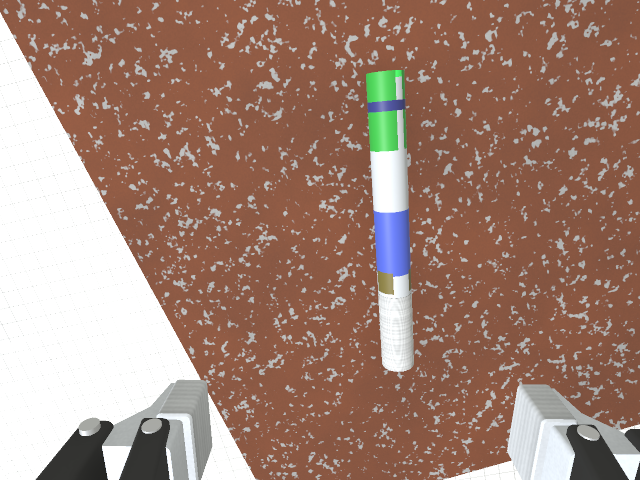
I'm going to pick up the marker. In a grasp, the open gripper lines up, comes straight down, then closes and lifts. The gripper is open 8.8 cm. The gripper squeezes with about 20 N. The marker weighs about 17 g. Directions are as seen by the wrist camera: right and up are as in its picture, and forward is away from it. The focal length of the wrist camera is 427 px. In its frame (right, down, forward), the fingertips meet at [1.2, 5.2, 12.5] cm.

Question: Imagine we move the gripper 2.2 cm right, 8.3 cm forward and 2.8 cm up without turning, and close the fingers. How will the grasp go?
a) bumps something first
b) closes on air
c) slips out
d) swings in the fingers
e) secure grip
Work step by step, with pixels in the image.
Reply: Open fingertips: [299, 286] and [480, 288]
Their height above the table: 0.7 cm
Way in: clear.
The fingers overlap it by 0.9 cm from their tips.
Width at the pads: 1.6 cm
Once gripped, the pads press on it head-on.
Weight: about 17 g
Center of mass: [392, 233], 2.8 cm horizontally from the middle of where it's gripped
The pads can hold that.
Answer: e
